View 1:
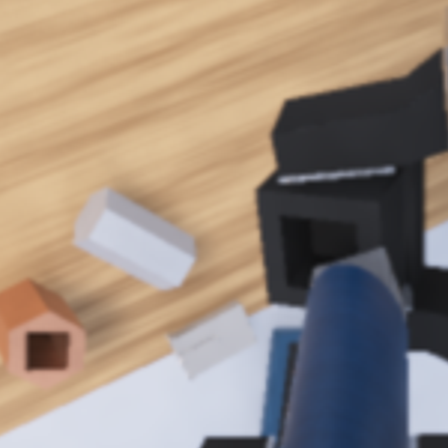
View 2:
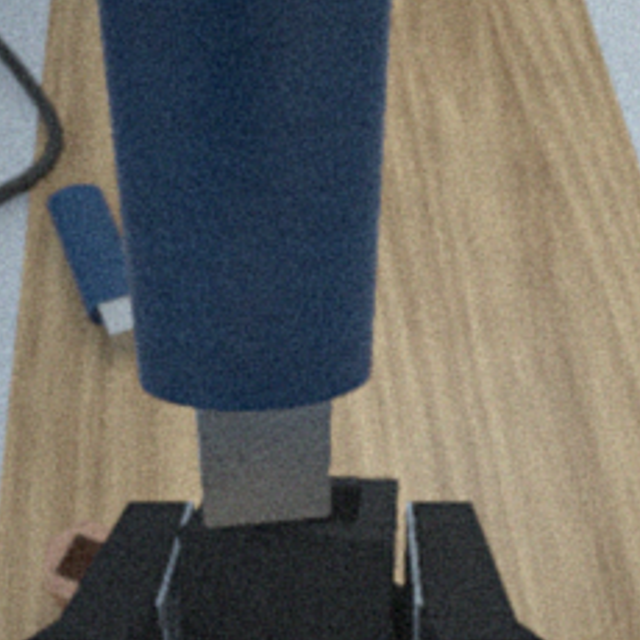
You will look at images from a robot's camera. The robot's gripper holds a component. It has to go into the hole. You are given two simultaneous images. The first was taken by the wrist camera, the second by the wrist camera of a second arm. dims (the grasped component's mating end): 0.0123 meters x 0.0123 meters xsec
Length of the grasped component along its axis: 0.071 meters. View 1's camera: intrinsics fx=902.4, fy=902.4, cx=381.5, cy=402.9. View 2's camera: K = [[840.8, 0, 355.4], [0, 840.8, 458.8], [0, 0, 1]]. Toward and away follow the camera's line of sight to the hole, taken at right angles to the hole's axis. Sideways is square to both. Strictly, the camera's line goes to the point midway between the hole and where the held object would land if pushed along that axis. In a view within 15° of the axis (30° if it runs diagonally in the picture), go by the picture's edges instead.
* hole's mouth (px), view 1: (320, 256)
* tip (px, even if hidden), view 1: (361, 288)
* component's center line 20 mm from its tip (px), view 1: (356, 347)
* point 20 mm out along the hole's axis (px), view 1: (275, 313)
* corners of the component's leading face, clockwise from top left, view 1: (316, 268), (382, 248), (404, 307), (340, 326)
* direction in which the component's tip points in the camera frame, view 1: [0.01, -0.56, 0.83]
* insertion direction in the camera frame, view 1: [0.30, -0.57, 0.76]
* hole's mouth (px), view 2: (299, 501)
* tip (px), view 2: (260, 488)
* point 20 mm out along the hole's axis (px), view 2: (300, 328)
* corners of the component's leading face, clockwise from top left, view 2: (201, 463), (306, 455), (325, 516), (208, 527)
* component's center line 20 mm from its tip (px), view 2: (256, 310)
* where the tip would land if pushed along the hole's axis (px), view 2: (261, 526)
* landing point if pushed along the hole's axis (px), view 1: (368, 276)
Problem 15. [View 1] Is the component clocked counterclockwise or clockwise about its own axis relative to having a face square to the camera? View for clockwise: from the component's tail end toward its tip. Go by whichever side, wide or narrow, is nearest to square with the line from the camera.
counterclockwise
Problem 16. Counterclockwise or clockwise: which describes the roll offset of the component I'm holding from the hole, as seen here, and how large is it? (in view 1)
Counterclockwise, 17°.
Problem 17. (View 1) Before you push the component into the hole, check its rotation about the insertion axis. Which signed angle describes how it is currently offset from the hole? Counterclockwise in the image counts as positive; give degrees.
+17°
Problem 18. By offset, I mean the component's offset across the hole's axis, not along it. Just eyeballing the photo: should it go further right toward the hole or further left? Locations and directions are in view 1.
It should go further left.
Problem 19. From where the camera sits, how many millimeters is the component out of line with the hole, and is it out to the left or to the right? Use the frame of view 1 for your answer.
9 mm, to the right
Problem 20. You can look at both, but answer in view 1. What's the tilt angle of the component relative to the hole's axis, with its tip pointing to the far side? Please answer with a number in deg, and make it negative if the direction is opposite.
12
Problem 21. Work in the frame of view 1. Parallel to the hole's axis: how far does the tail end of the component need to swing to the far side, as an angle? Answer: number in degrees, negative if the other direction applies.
12
